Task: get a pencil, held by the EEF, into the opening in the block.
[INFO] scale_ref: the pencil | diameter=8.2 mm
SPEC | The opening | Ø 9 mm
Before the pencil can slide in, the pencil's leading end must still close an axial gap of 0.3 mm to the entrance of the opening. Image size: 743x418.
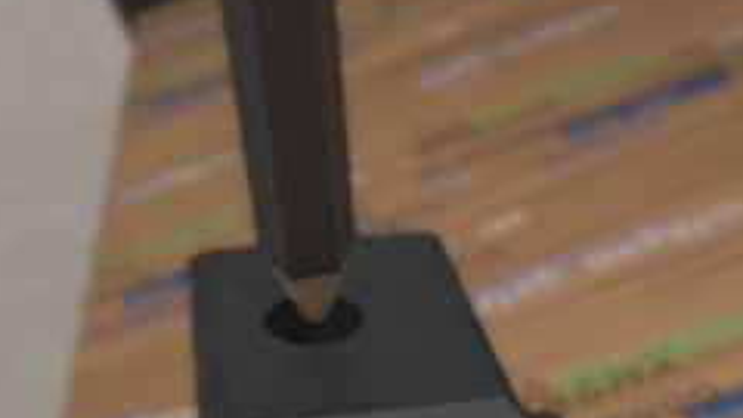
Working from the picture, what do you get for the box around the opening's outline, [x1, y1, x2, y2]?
[263, 294, 363, 345]
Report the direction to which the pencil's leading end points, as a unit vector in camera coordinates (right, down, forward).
[0.03, 0.72, 0.70]
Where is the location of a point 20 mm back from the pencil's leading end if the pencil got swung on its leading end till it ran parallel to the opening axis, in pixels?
[313, 120]
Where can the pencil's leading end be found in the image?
[318, 330]
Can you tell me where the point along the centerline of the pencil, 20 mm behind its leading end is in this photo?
[298, 169]
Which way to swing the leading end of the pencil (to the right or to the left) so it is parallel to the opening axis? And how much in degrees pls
4 degrees left
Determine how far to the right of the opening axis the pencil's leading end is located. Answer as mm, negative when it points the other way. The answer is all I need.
0
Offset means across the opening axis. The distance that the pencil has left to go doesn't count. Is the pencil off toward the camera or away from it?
toward
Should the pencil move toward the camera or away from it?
away
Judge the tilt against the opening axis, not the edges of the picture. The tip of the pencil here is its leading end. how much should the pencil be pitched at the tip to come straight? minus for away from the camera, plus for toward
+20°
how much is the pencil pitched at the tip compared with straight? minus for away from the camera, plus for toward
-20°
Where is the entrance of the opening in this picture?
[313, 319]
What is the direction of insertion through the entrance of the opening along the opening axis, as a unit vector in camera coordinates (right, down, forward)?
[-0.01, 0.91, 0.41]
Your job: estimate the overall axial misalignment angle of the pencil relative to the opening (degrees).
20
